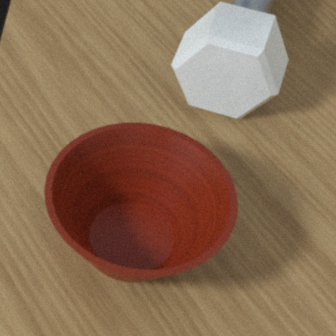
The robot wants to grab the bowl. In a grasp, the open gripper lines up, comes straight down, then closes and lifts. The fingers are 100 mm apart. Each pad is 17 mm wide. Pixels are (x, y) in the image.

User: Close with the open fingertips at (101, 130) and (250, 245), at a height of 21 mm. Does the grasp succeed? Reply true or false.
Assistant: true
